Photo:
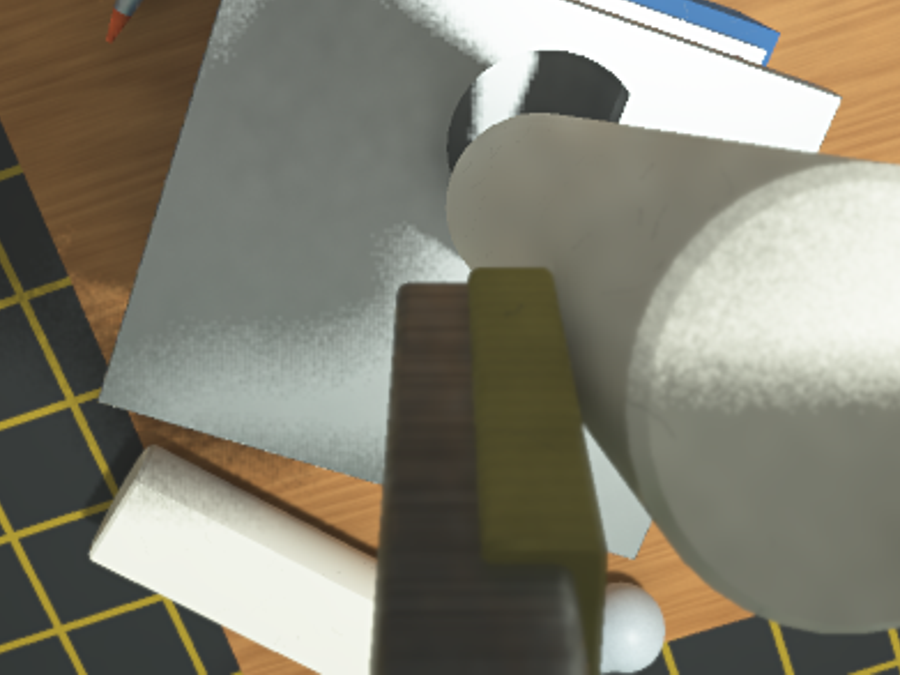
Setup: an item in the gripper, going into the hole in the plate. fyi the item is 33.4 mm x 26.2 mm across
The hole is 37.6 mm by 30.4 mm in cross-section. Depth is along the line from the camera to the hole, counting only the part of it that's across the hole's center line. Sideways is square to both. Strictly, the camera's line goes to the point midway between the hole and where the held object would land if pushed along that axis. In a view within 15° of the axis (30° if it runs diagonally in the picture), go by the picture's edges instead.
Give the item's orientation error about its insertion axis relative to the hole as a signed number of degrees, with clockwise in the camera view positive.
-20°
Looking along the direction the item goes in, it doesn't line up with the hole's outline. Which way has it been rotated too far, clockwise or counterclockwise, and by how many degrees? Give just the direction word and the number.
counterclockwise 20
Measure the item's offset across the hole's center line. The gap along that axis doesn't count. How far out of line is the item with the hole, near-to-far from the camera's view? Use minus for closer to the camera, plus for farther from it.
+5.7 mm
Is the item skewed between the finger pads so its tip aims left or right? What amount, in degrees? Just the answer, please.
left, 5 degrees
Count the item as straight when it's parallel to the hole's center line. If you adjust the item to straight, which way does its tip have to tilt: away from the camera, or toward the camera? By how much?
Toward the camera, 10 degrees
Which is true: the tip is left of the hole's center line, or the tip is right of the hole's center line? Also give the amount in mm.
left, 5.5 mm
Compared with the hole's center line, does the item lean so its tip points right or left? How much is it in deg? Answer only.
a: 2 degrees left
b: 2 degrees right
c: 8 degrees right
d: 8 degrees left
d
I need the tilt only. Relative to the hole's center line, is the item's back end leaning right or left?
right
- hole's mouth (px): (545, 146)
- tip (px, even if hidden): (537, 204)
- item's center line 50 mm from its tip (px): (603, 245)
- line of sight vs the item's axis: 12 degrees
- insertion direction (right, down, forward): [-0.03, -0.25, 0.97]
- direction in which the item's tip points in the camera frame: [-0.09, -0.04, 0.99]
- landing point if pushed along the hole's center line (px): (529, 183)
